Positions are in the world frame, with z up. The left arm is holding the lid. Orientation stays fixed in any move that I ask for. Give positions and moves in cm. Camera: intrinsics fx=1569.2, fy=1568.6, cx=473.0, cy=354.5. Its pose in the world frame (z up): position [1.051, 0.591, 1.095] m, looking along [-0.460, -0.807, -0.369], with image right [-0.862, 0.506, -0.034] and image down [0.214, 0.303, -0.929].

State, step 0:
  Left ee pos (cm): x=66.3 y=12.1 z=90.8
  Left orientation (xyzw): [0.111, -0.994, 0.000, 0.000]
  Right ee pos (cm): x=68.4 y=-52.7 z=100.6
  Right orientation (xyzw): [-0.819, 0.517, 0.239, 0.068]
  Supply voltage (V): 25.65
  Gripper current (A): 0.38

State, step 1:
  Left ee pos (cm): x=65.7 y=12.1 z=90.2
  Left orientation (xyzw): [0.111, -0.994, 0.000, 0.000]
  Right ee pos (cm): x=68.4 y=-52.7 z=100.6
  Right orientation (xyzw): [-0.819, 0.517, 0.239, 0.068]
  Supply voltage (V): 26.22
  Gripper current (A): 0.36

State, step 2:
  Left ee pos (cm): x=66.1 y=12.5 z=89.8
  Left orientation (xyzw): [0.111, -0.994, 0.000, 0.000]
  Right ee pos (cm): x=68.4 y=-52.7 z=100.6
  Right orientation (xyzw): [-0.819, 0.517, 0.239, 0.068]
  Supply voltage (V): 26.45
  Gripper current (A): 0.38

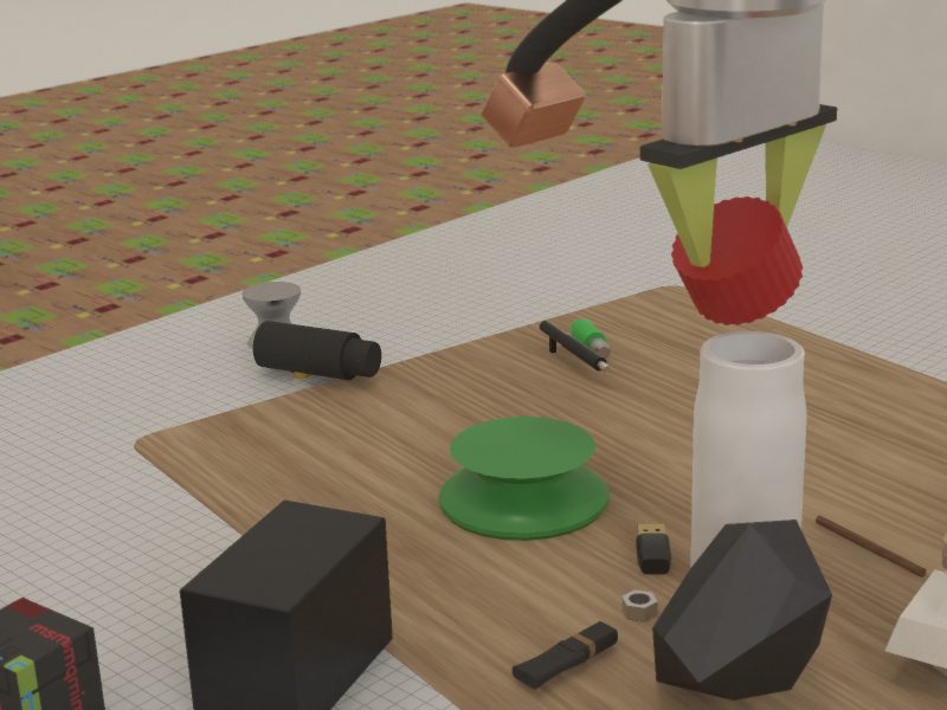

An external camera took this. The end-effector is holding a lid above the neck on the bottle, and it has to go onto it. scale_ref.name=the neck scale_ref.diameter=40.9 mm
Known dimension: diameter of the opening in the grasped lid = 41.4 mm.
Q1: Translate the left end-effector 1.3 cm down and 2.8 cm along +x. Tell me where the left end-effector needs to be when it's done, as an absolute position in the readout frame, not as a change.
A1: x=68.9 y=12.5 z=88.5
